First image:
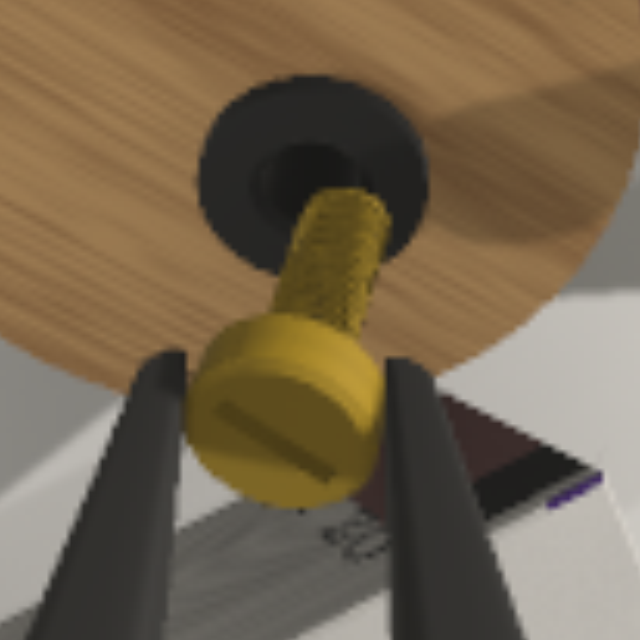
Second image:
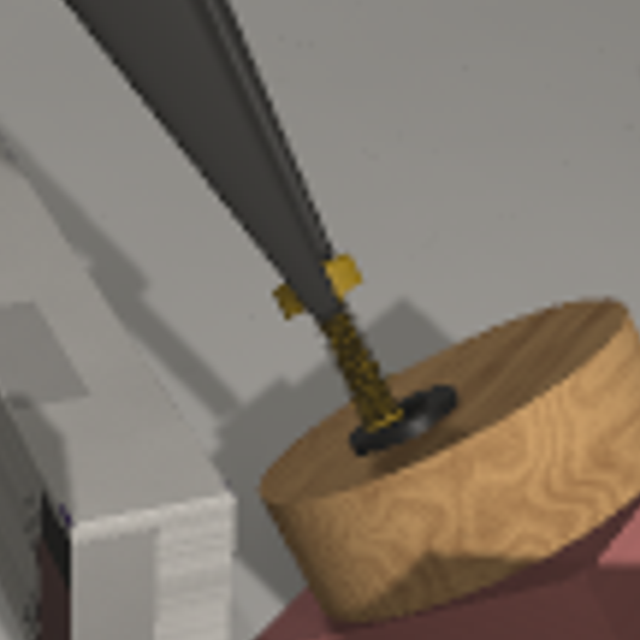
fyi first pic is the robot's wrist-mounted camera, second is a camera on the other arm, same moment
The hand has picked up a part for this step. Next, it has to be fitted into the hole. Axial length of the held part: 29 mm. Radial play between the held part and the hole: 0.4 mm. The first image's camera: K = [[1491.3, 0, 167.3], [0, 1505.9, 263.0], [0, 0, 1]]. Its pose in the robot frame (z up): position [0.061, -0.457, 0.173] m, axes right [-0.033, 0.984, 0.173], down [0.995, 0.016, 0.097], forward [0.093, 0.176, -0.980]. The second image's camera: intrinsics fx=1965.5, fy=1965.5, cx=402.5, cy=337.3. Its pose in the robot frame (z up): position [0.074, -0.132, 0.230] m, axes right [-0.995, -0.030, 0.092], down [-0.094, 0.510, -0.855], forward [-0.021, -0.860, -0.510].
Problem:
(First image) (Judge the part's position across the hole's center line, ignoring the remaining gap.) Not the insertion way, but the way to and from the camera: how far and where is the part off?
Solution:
2.5 mm too far from the camera

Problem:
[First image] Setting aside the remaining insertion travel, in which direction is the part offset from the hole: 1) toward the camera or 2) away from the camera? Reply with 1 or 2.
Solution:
2

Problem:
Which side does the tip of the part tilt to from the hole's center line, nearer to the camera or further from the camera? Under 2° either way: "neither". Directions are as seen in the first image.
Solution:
neither

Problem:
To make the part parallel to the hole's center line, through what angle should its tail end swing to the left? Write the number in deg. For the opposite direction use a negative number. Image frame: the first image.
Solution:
-7

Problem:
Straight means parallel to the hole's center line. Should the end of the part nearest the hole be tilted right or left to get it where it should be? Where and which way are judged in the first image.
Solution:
left

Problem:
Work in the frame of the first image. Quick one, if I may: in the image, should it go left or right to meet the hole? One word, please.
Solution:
left

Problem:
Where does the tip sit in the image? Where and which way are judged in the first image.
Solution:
(346,221)

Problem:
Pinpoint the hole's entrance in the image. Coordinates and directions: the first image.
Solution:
(311,190)

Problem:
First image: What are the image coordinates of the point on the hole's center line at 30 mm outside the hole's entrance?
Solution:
(281,423)

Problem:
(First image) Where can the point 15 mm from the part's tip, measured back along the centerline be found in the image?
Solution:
(313,325)

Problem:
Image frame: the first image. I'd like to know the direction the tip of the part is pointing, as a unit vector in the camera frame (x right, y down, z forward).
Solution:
[0.27, -0.59, 0.76]

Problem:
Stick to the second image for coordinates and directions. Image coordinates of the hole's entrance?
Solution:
(400,413)

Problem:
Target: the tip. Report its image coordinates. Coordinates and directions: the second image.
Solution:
(384,421)

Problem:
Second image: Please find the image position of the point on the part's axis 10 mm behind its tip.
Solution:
(359,370)

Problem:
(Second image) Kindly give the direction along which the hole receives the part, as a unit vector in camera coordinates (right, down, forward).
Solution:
[0.45, 0.87, 0.18]

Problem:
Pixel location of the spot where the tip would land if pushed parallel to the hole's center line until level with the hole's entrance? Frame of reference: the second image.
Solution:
(386,424)

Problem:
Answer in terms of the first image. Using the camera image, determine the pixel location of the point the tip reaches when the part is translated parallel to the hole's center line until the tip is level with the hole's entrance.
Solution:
(347,217)
